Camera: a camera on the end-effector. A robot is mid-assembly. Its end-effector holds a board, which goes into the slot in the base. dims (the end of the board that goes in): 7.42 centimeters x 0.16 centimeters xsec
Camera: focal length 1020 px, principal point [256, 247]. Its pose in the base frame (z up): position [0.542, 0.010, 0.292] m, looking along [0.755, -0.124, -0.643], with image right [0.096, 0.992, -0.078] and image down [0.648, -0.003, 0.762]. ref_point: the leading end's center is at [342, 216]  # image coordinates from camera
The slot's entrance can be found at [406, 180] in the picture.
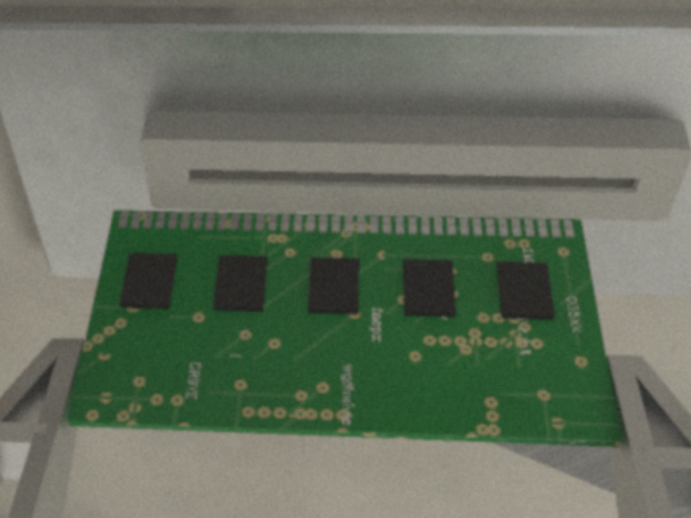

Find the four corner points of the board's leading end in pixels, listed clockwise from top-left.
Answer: [123, 209], [571, 218], [569, 224], [124, 215]
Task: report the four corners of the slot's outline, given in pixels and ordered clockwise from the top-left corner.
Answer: [192, 171], [630, 180], [627, 190], [193, 181]
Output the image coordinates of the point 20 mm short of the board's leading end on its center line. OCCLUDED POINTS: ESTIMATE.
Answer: [340, 317]
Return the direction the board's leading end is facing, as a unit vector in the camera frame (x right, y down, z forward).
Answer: [0.07, -0.76, 0.65]
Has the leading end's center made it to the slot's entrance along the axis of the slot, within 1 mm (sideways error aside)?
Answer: No
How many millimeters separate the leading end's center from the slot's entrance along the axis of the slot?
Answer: 12.0 mm
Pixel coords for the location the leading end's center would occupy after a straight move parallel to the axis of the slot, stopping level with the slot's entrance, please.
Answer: [344, 163]
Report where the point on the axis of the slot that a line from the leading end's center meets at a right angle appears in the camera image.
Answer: [408, 234]
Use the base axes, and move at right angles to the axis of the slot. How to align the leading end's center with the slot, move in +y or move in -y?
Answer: +y
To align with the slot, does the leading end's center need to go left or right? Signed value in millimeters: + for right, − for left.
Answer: 10.4
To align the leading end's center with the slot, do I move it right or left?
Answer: Right
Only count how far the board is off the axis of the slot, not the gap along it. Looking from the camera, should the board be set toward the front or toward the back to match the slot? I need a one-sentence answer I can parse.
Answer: It should be set toward the back.
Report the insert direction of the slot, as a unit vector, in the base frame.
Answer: [0.00, 0.00, -1.00]
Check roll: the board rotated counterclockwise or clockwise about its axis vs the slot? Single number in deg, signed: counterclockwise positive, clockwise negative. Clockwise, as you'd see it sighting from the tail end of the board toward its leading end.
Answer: 0
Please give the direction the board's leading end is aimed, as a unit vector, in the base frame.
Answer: [0.00, -0.01, -1.00]
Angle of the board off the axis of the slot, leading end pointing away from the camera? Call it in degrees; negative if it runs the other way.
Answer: 0
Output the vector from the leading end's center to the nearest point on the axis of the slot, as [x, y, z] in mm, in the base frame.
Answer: [4.4, 10.4, 0.0]
